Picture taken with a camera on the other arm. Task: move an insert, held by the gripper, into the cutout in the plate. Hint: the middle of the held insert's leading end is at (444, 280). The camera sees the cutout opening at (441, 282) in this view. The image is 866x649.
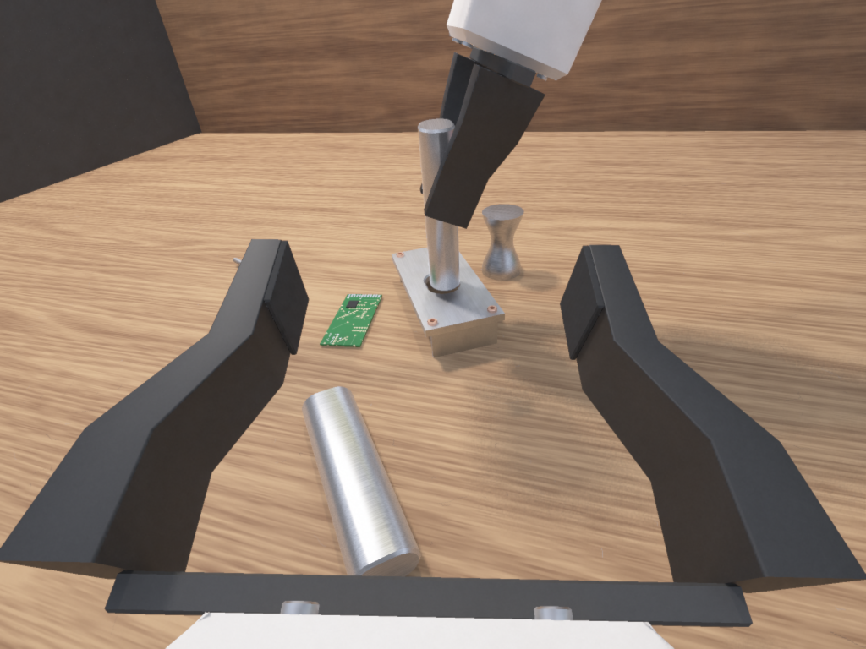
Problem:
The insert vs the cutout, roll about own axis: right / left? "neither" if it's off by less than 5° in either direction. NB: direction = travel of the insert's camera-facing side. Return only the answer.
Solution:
Left
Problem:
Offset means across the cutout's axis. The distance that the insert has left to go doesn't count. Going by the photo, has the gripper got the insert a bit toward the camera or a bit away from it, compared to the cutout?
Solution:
A bit toward the camera, 6.8 mm.
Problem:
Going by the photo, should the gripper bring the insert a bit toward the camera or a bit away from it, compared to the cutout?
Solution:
A bit away from the camera, 6.8 mm.
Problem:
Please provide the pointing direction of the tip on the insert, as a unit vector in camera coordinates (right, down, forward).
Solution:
[0.06, 0.80, 0.60]
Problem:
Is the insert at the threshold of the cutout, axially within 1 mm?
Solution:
No
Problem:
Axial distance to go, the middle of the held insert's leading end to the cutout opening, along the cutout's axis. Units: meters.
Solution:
0.0047 m
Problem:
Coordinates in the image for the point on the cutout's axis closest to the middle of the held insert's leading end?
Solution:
(441, 275)
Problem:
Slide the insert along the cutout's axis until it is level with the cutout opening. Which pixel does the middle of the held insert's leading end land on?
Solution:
(445, 287)
